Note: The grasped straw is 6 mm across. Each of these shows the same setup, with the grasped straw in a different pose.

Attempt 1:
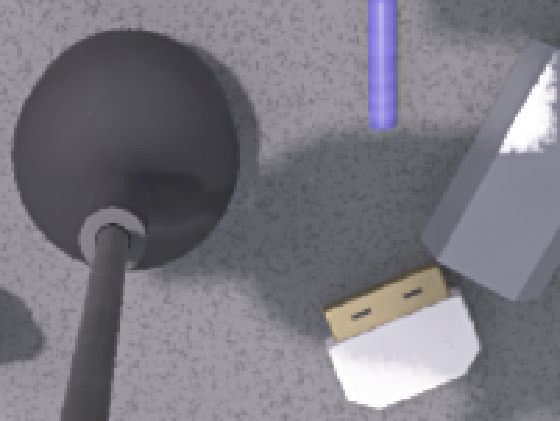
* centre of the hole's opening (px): (113, 240)
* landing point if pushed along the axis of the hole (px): (113, 240)

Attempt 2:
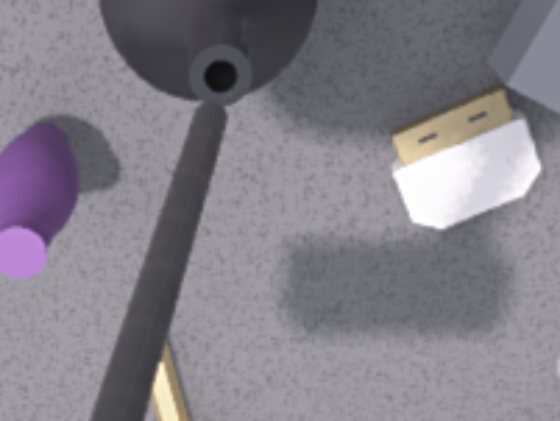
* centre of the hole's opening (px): (220, 76)
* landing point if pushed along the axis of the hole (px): (205, 67)
